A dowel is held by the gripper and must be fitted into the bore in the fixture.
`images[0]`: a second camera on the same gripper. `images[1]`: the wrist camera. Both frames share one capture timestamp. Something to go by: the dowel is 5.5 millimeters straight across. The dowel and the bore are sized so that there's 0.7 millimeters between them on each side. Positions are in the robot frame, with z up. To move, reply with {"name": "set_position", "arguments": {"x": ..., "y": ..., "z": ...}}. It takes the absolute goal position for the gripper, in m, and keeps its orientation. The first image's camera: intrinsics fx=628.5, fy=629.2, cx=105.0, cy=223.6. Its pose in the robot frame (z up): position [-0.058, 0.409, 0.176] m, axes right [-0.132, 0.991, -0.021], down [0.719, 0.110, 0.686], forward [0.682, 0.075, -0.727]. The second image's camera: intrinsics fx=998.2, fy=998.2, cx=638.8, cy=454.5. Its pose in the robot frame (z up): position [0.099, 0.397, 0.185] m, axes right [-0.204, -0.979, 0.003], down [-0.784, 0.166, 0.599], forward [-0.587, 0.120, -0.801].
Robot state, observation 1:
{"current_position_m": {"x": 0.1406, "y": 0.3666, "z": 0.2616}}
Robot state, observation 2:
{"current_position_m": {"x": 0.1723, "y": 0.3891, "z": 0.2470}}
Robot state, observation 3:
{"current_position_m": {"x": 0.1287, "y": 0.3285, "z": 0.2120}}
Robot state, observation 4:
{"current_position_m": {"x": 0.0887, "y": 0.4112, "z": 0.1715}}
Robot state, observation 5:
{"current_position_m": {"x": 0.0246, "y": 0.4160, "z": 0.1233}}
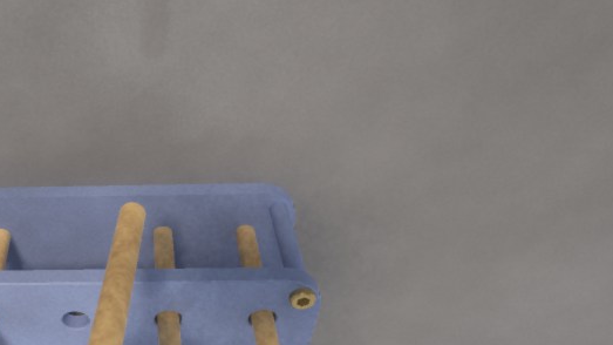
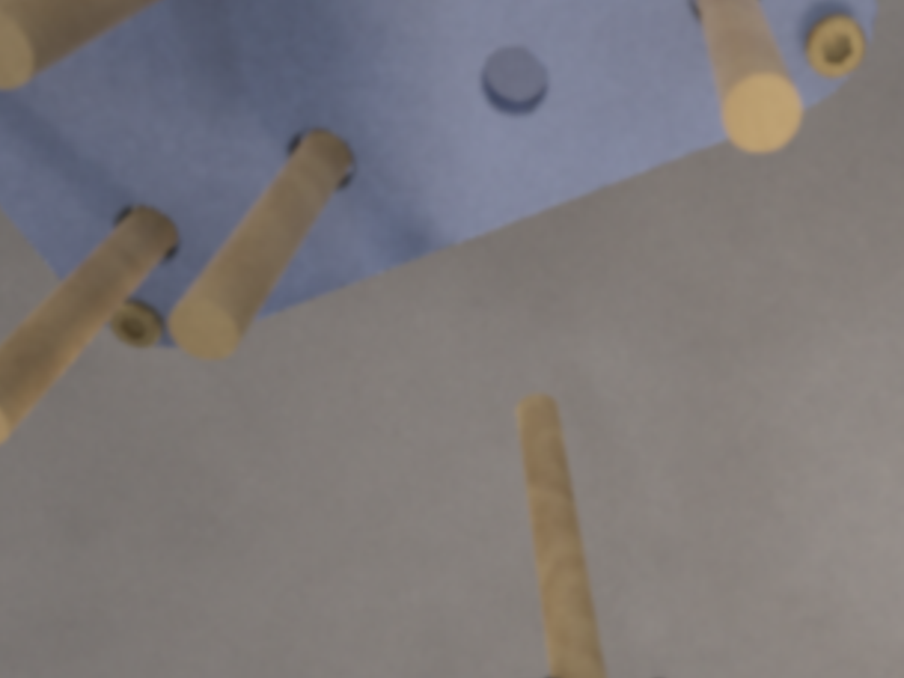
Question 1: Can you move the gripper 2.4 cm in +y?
{"name": "set_position", "arguments": {"x": 0.0246, "y": 0.4400, "z": 0.1233}}

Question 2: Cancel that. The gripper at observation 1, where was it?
{"x": 0.1406, "y": 0.3666, "z": 0.2616}

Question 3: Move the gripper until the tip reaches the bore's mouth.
{"name": "set_position", "arguments": {"x": 0.0651, "y": 0.4078, "z": 0.1216}}
